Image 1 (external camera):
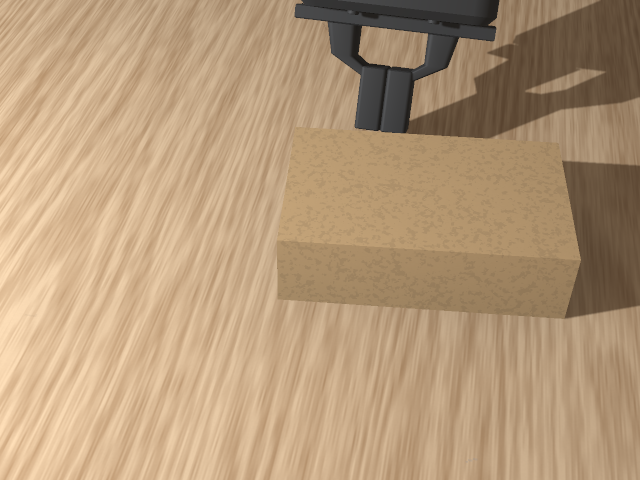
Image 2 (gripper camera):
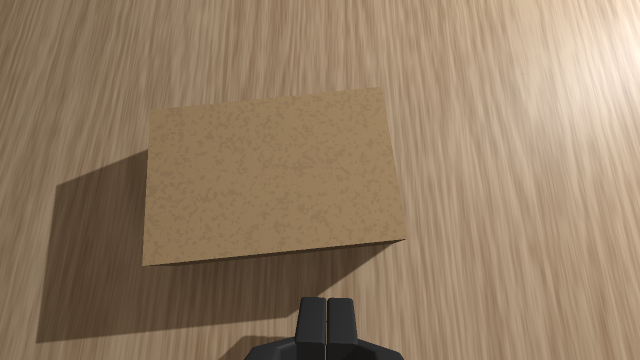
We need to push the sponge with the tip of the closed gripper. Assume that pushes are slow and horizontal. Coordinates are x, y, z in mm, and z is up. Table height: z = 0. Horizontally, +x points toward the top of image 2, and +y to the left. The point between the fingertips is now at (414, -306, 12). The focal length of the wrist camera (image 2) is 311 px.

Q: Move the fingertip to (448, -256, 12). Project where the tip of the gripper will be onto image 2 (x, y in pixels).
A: (219, 237)

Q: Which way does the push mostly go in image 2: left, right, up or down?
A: left

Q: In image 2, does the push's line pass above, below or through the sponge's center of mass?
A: Below it

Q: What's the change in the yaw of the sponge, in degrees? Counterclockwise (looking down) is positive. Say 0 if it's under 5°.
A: -18
